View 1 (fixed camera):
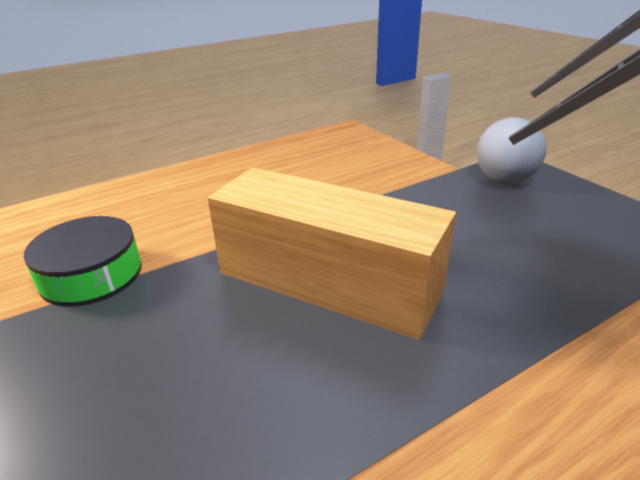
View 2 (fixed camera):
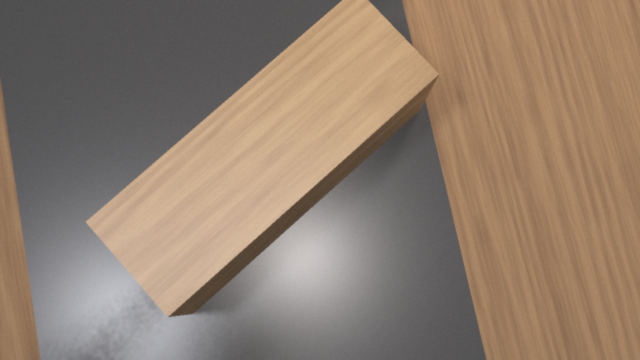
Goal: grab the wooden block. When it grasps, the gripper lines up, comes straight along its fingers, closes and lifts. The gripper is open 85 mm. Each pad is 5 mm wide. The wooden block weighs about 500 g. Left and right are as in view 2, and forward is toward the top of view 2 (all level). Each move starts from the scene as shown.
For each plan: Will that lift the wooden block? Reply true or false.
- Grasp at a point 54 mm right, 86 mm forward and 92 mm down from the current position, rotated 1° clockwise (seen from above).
true
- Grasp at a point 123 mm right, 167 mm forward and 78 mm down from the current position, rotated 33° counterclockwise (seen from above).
false
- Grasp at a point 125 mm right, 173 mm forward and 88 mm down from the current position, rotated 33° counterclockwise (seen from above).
false
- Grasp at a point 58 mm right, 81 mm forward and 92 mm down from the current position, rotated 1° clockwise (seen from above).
true
